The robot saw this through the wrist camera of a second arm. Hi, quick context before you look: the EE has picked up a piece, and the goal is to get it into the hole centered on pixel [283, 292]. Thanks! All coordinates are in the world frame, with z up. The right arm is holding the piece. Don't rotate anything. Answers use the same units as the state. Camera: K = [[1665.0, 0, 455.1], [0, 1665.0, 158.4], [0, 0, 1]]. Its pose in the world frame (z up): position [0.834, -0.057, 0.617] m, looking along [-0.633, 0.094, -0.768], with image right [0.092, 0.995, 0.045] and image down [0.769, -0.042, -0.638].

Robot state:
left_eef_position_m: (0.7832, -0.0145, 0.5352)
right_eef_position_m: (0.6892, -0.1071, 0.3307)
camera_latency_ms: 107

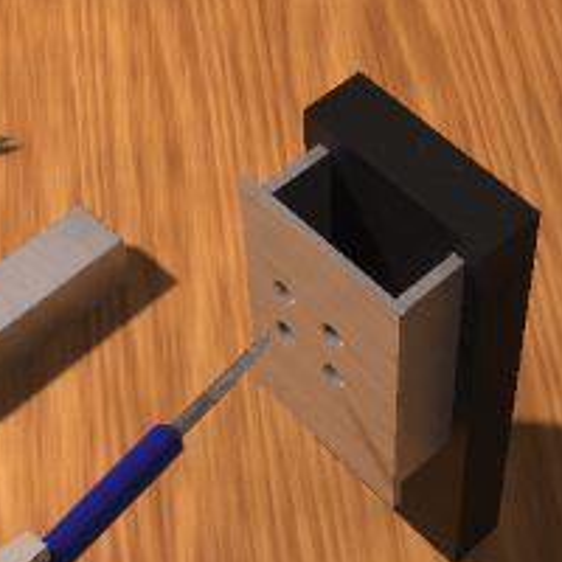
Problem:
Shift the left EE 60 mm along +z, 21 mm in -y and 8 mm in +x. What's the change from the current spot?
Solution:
(0.0080, -0.0210, 0.0600)
